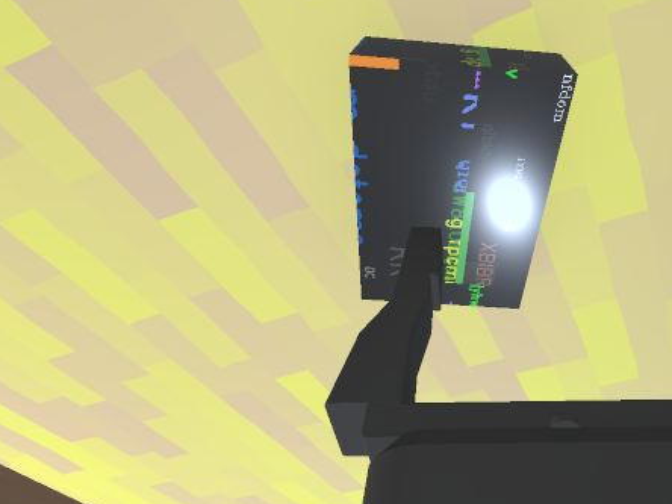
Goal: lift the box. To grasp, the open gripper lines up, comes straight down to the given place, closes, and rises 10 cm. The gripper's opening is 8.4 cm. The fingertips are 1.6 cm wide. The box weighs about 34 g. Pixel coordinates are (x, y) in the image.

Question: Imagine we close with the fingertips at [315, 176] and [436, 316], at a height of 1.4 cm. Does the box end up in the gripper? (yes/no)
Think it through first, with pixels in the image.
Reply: Way in: clear.
The fingers overlap it by 0.8 cm from their tips.
They meet a corner or a slope.
That's too steep for friction to hold.
Answer: no
